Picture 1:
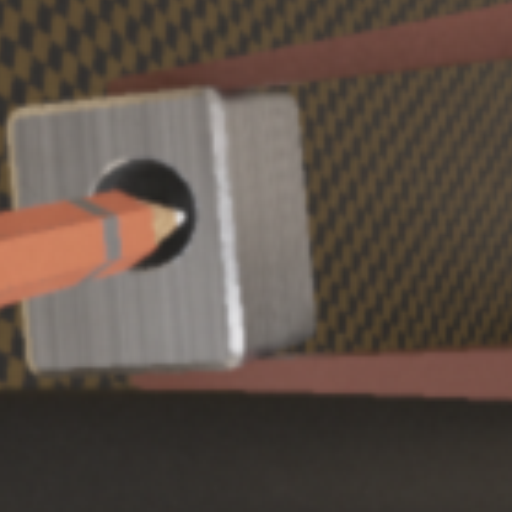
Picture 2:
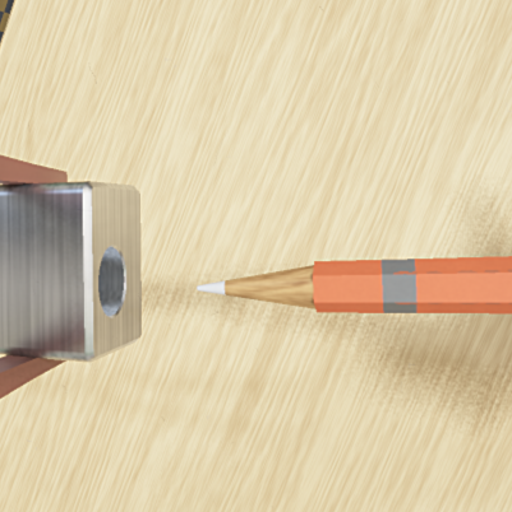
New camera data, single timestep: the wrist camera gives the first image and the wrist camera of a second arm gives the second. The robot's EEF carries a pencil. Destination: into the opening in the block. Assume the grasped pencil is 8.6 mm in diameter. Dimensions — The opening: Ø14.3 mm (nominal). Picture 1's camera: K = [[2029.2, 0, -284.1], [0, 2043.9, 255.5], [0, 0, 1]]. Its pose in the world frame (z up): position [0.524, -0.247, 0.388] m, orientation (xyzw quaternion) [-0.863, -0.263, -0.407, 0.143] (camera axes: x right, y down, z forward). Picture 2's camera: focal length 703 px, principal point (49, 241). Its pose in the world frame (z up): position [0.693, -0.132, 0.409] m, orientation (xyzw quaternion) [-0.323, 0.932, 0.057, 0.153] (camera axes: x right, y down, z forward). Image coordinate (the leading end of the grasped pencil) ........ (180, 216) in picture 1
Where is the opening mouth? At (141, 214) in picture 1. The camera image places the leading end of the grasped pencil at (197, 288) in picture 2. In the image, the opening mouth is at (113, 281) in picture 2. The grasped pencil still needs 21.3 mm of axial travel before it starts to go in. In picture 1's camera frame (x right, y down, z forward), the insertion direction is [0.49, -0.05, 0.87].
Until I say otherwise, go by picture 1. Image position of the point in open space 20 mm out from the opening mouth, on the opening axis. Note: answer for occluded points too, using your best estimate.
(89, 220)
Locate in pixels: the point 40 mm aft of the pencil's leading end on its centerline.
(49, 247)
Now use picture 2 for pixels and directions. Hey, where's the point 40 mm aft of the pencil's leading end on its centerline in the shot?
(454, 285)
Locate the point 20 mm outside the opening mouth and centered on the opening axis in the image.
(208, 284)
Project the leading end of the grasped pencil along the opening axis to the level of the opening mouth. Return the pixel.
(89, 284)
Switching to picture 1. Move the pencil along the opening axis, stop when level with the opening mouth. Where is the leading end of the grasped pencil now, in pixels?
(230, 210)
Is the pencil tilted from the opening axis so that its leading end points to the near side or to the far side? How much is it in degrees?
near side, 3°
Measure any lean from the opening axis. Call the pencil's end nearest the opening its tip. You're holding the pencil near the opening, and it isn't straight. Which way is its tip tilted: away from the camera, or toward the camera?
toward
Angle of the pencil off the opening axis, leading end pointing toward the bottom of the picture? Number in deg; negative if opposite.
-2
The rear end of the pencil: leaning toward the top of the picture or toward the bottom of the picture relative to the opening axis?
down
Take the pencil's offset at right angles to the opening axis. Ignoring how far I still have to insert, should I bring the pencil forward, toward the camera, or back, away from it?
I should bring it back.
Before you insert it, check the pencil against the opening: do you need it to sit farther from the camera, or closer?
Farther
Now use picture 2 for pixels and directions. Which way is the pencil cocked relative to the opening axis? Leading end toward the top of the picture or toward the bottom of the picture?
down
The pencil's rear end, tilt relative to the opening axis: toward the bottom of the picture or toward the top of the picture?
up
